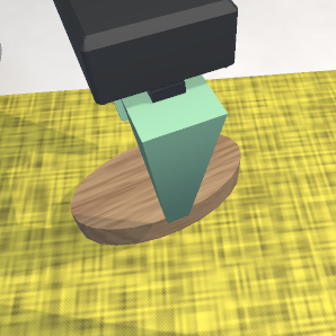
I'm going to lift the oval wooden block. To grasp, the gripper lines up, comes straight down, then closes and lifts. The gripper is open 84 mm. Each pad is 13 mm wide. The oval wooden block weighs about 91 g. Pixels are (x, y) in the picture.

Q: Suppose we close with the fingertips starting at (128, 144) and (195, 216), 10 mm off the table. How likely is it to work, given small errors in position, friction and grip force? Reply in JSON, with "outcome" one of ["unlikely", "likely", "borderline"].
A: {"outcome": "borderline"}
